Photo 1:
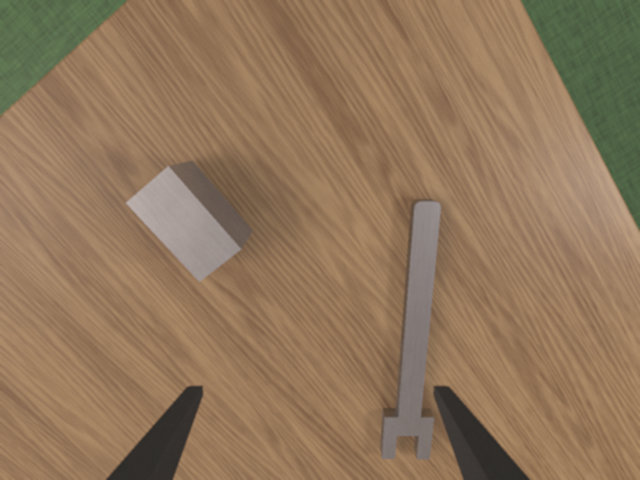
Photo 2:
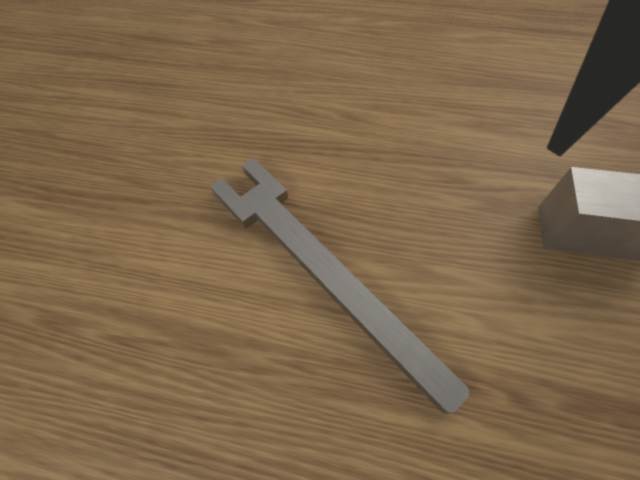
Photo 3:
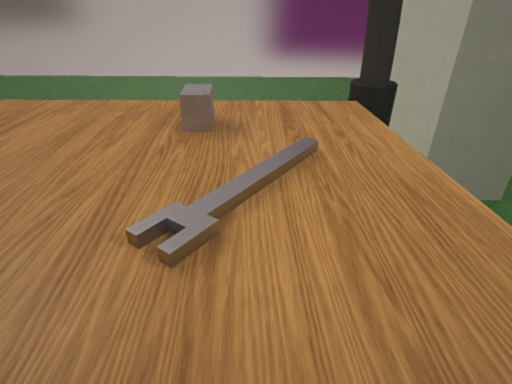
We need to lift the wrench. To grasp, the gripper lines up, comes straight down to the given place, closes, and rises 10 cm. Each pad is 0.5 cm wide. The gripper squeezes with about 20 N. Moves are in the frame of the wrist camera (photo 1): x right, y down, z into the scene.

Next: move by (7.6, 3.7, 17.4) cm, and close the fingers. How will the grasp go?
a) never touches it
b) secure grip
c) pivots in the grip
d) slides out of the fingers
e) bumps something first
b
